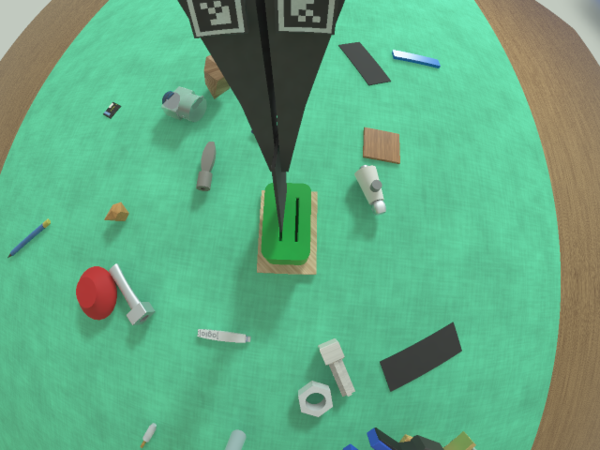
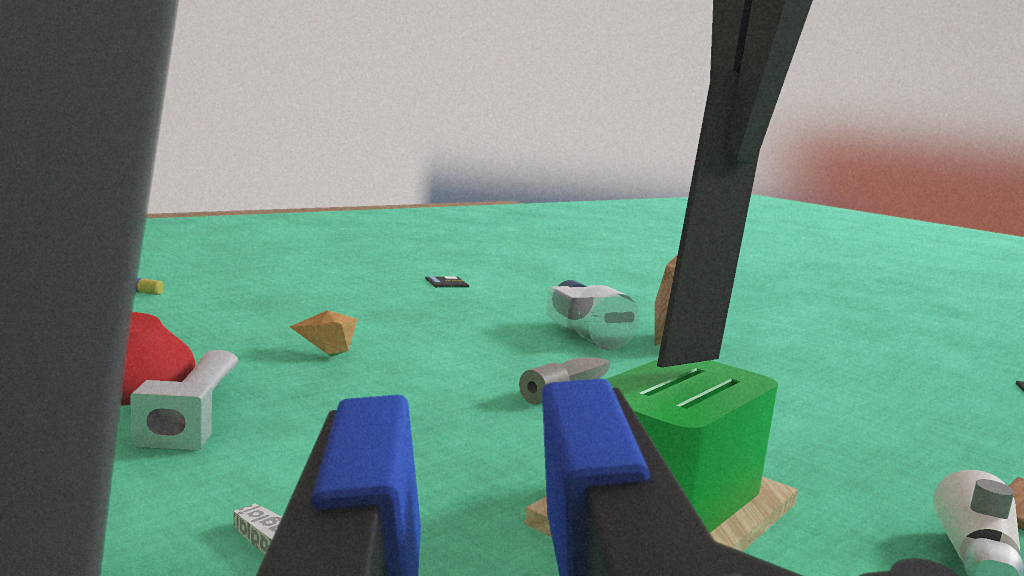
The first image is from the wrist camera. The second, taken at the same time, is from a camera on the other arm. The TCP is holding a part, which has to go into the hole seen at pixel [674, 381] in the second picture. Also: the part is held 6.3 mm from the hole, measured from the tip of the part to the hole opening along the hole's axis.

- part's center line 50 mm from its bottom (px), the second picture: [716, 221]
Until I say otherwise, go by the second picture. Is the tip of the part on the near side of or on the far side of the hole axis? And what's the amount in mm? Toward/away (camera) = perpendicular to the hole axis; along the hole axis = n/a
far side, 4.5 mm
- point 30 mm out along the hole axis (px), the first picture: [279, 208]
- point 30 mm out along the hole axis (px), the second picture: [685, 298]
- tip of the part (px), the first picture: [283, 210]
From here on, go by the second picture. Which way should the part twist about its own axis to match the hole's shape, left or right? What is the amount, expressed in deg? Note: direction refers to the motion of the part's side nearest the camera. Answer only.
right, 3°
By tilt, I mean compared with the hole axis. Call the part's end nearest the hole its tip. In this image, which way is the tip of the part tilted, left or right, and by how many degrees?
Left, 3 degrees
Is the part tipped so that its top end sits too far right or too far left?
right
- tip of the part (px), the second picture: [689, 362]
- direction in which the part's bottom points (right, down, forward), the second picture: [-0.15, 0.98, 0.14]
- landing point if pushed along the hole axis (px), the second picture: [686, 379]
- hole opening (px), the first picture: [281, 218]
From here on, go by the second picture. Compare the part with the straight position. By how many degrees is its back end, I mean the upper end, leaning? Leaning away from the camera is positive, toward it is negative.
+6°
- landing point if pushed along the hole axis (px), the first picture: [283, 212]
